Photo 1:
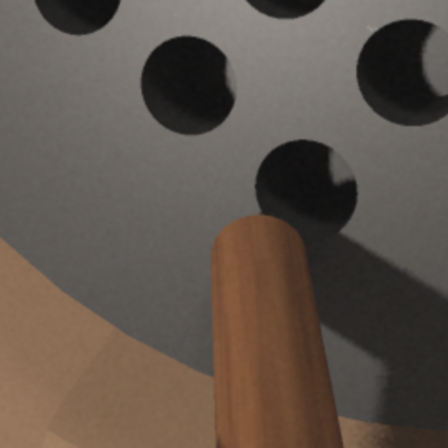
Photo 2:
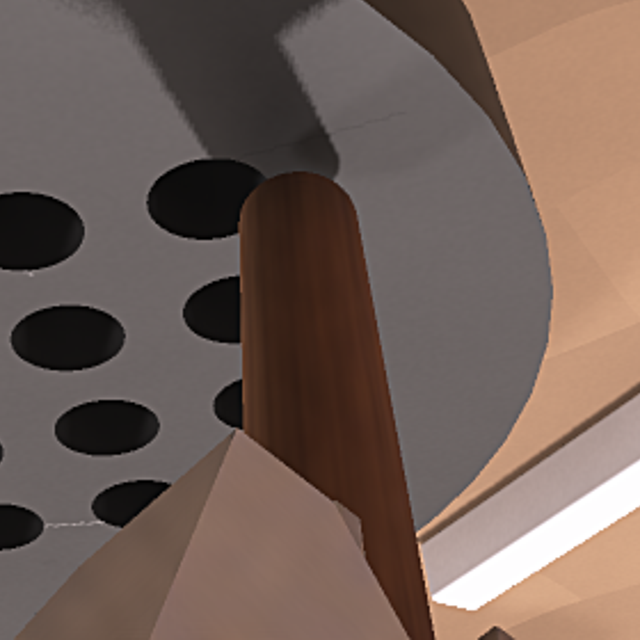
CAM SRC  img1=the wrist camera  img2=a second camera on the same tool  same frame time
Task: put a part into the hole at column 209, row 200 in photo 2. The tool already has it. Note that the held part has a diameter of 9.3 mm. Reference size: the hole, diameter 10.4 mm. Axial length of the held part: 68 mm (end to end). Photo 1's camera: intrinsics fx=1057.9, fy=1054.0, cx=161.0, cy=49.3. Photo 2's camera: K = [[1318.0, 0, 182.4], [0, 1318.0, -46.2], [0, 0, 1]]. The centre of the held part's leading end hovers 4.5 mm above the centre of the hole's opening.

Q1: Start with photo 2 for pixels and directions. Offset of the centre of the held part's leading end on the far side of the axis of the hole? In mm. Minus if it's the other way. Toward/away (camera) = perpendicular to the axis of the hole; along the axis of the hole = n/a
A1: -1.3

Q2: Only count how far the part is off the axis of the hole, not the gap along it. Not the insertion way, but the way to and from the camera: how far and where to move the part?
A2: 1.3 mm farther from the camera

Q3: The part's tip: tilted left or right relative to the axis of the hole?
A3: right

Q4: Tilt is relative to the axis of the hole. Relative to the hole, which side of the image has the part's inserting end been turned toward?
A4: Right

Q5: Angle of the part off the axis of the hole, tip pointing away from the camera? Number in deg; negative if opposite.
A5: 21.4

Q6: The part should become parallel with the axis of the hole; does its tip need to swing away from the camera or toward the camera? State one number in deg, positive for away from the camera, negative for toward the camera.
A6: -21.4

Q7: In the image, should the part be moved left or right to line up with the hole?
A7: Left

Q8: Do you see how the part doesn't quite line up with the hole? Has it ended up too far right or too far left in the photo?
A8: It's ended up too far right.
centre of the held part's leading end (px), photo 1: (258, 257)
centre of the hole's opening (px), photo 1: (305, 190)
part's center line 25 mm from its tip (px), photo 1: (277, 428)
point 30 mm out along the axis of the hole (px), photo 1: (220, 288)
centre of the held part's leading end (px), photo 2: (298, 224)
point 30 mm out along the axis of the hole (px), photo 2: (246, 565)
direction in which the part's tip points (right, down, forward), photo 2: [0.03, -0.33, 0.94]
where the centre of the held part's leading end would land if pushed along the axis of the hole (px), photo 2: (291, 179)
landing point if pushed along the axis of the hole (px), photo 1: (269, 243)

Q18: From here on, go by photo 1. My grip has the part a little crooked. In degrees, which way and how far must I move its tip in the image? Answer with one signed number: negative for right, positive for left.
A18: -17.4°

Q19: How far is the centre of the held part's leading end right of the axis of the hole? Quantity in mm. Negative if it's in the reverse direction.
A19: -3.6
